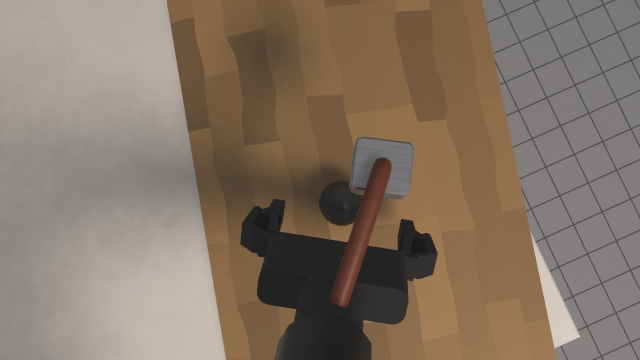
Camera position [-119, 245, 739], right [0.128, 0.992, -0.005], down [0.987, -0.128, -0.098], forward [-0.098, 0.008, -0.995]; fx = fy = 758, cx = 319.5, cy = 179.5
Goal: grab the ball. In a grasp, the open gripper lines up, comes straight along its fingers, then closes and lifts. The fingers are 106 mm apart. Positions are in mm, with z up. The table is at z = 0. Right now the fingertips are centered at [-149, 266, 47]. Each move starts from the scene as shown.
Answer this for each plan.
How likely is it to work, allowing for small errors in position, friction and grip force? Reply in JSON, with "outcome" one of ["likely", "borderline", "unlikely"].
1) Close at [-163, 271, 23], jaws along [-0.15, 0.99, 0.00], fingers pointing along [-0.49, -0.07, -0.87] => {"outcome": "likely"}
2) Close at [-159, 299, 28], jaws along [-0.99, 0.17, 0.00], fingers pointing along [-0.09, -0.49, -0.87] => {"outcome": "unlikely"}
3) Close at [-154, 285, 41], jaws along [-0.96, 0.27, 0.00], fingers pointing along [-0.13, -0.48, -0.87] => {"outcome": "unlikely"}
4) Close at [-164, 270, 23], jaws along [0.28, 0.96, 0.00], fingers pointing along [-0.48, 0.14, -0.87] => {"outcome": "likely"}
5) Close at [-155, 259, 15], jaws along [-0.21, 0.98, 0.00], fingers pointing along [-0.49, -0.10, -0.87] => {"outcome": "likely"}
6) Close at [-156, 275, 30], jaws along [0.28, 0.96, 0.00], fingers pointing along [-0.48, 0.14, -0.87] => {"outcome": "borderline"}
